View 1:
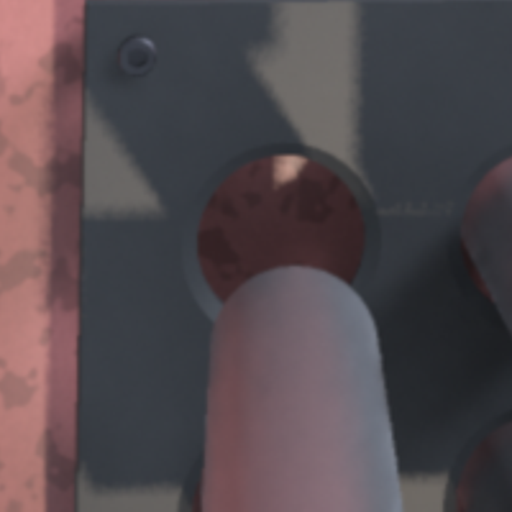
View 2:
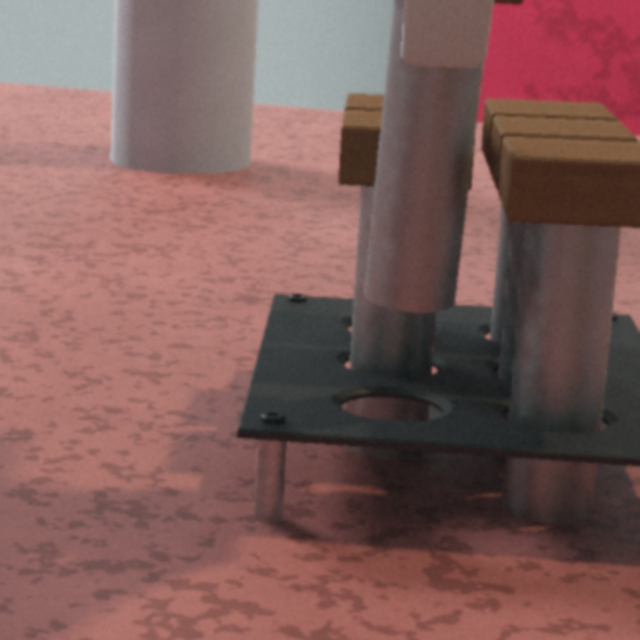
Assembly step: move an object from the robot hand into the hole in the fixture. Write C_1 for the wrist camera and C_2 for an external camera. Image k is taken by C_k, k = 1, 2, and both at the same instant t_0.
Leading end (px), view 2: [409, 297]
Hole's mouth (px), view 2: [391, 403]
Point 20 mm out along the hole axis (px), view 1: [304, 335]
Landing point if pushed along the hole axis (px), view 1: [273, 261]
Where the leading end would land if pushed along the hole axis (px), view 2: [402, 405]
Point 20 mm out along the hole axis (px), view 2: [399, 290]
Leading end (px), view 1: [293, 349]

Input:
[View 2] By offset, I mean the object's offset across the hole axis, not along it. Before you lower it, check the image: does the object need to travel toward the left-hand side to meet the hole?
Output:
Yes

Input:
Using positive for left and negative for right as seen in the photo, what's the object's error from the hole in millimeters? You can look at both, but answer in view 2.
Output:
-1.7 mm

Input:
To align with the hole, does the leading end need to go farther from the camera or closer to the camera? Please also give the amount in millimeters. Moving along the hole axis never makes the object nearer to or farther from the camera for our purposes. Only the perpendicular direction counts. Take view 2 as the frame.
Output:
Farther, 0.8 mm

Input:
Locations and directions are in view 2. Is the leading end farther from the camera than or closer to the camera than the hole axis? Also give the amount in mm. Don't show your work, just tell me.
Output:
Closer, 0.8 mm
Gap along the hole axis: 19.0 mm
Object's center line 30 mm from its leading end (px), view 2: [428, 123]

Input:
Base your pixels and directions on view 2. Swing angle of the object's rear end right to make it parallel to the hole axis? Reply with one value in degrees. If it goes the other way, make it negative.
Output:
-2

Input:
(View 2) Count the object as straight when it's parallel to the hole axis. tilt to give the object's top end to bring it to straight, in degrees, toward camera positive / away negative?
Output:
-5°

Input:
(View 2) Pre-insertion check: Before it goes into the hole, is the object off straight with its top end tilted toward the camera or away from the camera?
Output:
Its top end is tilted 5° toward the camera.
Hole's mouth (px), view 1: [282, 244]

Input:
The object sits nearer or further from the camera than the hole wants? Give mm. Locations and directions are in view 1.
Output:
Further, 1.5 mm.

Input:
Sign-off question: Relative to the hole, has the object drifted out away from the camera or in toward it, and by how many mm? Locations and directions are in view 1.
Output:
Out away from the camera, 1.5 mm

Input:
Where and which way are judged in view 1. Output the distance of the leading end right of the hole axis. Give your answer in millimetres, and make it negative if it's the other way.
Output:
-1.2
